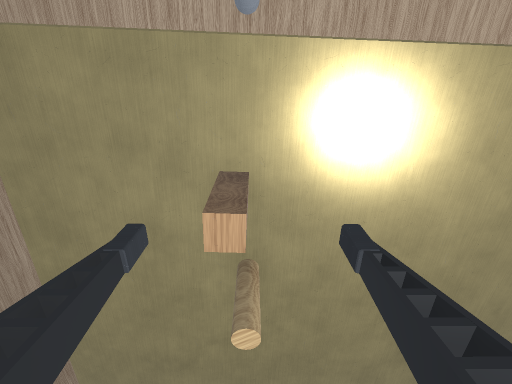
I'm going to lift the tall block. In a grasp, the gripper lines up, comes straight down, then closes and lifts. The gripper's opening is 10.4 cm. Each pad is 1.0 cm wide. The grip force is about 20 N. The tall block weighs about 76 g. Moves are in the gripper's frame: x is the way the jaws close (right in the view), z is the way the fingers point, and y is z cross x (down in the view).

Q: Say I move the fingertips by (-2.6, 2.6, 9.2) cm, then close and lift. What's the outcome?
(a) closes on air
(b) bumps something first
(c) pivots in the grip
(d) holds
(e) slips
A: d
